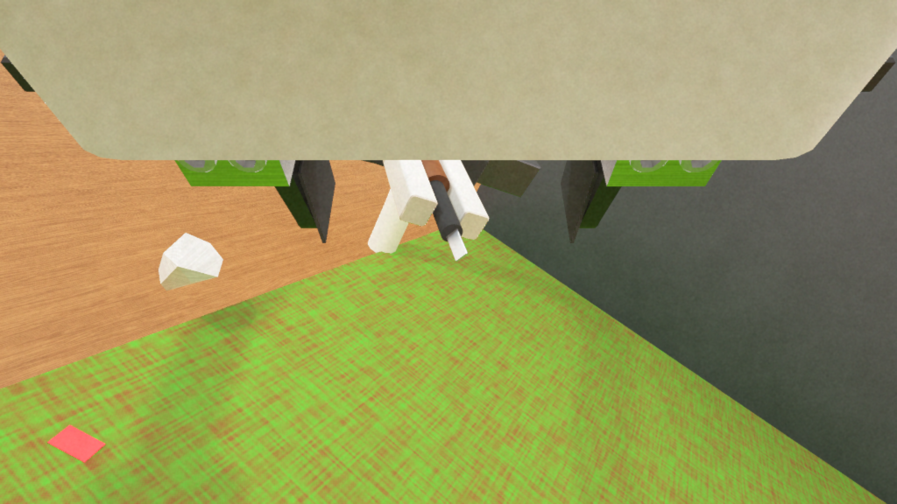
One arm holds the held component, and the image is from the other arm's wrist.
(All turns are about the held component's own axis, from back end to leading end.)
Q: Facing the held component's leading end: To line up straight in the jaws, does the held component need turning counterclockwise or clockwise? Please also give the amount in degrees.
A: counterclockwise, 24.0°
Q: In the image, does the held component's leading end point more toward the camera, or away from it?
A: toward
